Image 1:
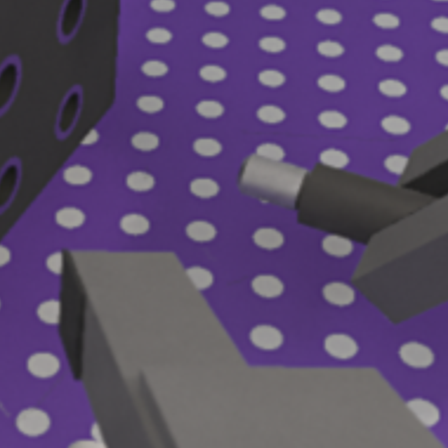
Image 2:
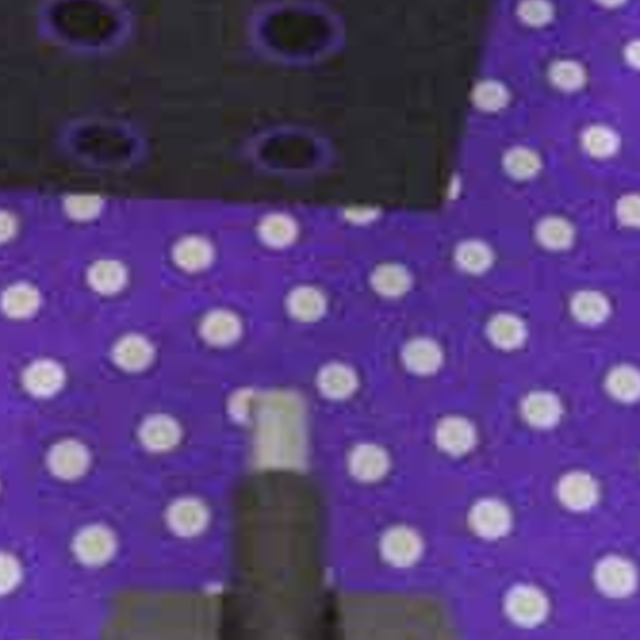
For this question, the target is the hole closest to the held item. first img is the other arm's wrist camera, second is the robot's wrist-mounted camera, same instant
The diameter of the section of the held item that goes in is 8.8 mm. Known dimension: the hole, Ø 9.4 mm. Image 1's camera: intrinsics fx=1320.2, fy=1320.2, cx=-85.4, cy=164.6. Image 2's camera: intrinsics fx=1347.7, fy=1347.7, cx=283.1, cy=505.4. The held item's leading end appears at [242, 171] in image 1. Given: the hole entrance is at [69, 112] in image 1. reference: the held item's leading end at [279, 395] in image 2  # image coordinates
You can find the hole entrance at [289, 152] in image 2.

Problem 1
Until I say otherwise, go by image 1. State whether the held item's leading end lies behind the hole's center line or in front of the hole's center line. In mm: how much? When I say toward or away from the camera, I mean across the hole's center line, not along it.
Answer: 0 mm
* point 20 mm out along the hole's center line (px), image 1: [152, 140]
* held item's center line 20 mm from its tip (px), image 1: [337, 201]
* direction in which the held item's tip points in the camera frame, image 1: [-0.86, -0.30, 0.42]
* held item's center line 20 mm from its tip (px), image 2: [278, 530]
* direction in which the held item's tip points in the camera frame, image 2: [0.00, -0.93, 0.36]
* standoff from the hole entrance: 40 mm
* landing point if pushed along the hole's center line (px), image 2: [289, 152]
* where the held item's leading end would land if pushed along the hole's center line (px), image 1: [69, 112]
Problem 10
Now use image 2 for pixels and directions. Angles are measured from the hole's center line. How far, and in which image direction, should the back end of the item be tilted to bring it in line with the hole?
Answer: 2.0° to the left
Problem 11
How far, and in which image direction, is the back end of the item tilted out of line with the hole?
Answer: 2.0° to the right
